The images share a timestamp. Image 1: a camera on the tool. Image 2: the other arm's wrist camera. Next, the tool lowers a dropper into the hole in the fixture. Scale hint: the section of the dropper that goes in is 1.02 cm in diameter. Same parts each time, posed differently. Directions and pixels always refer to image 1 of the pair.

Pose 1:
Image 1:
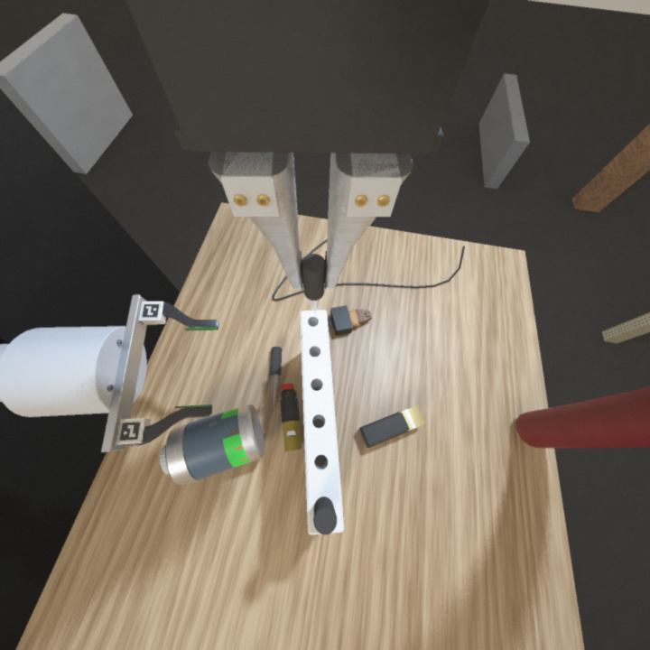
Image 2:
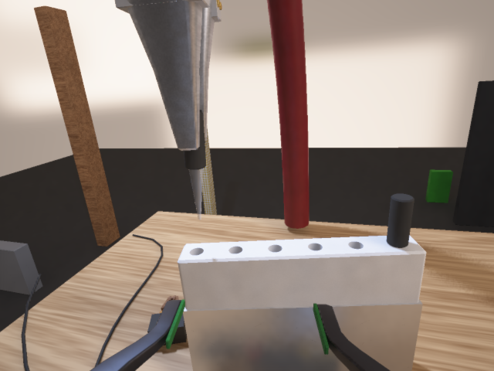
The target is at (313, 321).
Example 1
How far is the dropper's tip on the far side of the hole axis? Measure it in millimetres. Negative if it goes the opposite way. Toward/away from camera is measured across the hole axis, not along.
-5.3
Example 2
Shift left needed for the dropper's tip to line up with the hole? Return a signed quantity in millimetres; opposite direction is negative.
+1.6
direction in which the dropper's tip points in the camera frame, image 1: [-0.02, 0.35, 0.94]

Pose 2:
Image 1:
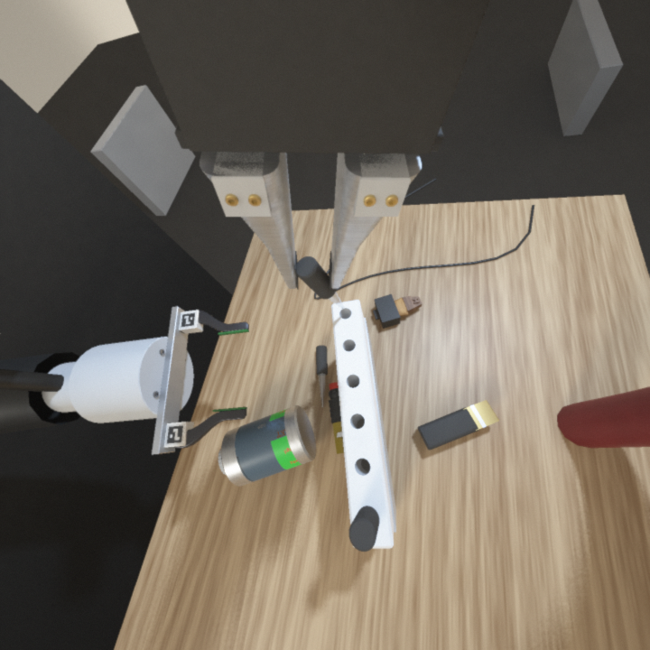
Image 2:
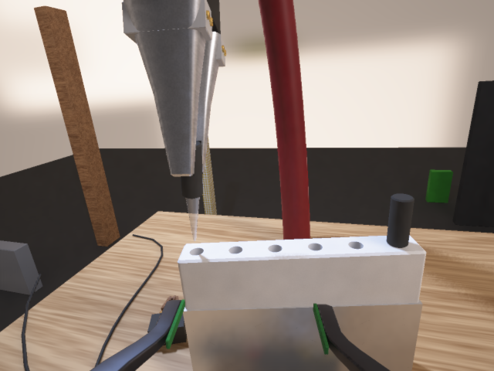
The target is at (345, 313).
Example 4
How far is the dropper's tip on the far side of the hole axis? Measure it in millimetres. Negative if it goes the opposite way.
+0.3
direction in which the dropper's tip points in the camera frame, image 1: [0.36, 0.26, 0.90]

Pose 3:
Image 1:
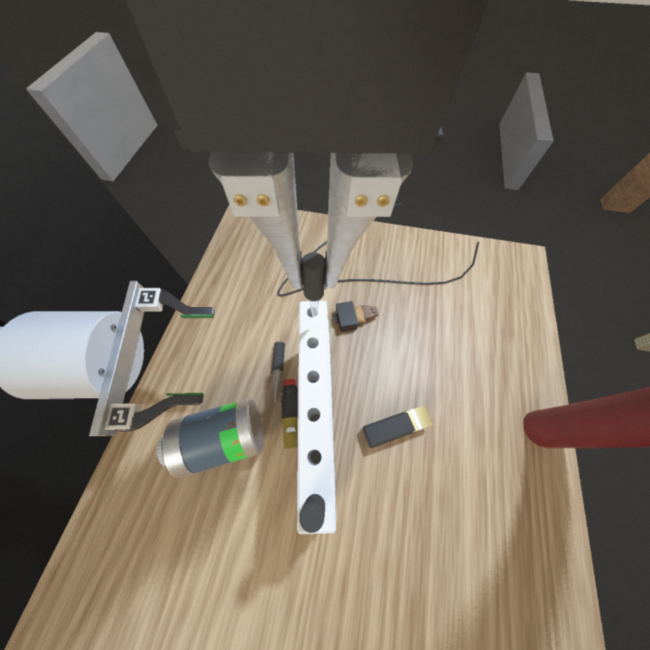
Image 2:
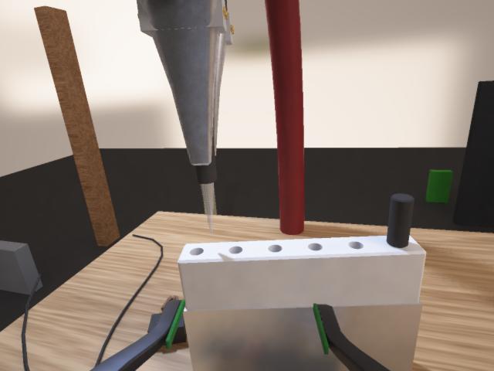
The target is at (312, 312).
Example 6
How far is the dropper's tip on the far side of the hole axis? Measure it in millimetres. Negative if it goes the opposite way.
-13.0
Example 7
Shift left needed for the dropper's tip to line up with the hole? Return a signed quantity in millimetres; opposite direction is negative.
+1.3
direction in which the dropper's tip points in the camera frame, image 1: [-0.03, 0.40, 0.91]

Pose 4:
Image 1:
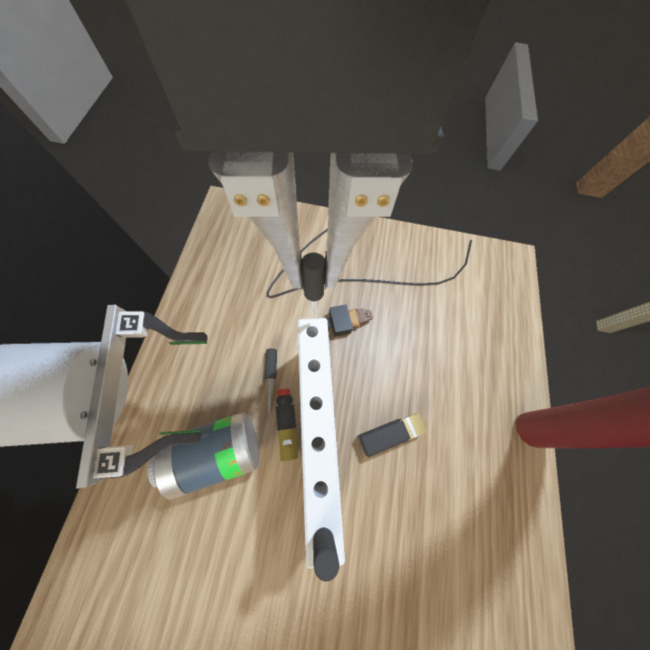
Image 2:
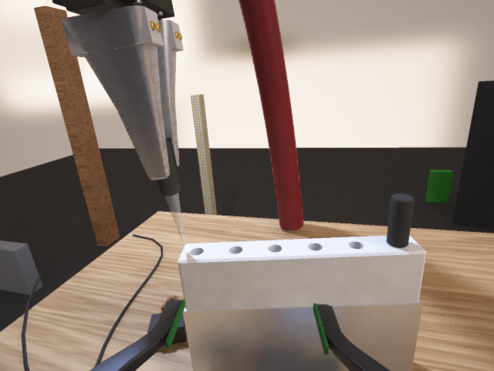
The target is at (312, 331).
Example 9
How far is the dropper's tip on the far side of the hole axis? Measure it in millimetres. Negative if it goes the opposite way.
+10.2
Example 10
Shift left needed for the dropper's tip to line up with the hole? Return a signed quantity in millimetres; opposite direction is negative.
+1.2
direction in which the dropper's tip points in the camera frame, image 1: [-0.03, 0.40, 0.91]

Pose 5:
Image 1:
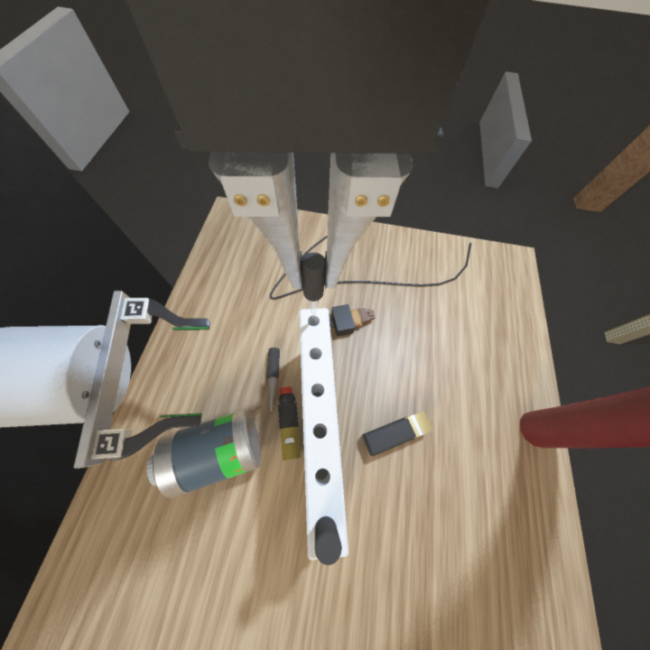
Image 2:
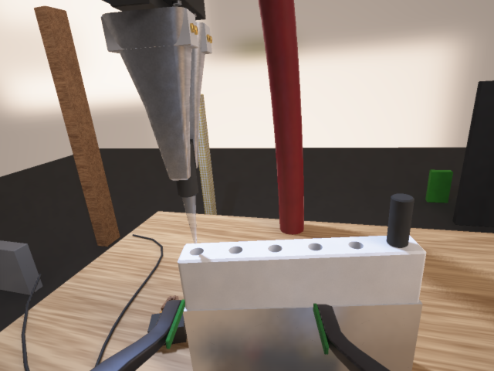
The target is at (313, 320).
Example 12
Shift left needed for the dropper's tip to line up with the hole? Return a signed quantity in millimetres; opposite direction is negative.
-0.3
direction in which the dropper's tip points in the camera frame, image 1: [-0.04, 0.41, 0.91]

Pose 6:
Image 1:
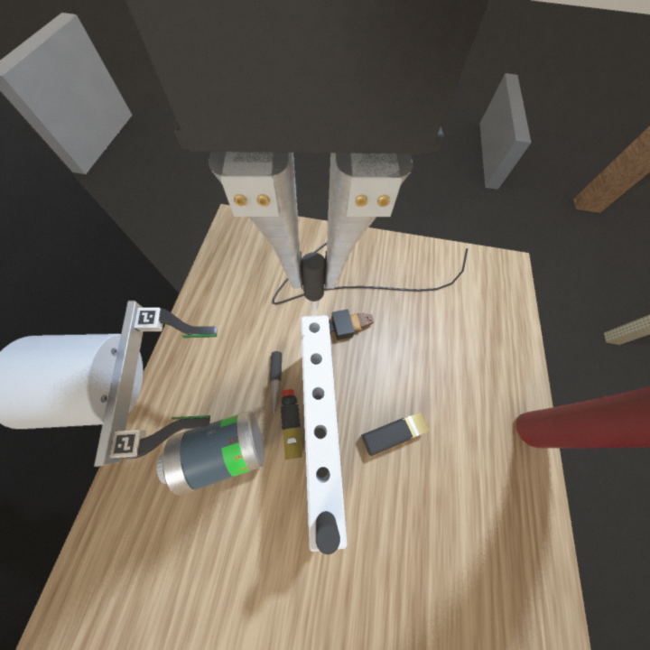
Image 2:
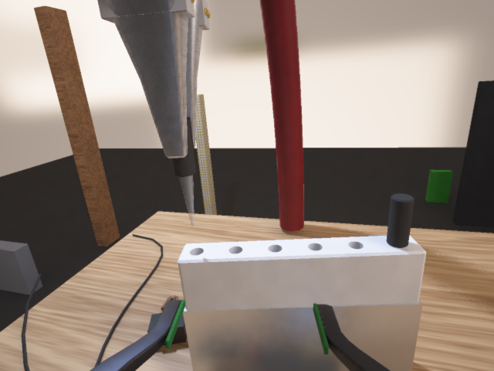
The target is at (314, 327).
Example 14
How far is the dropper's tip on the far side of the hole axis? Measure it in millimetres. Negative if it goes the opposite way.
0.0
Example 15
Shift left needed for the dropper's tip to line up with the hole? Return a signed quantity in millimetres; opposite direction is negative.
0.0
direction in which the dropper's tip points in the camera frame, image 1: [-0.03, 0.40, 0.91]
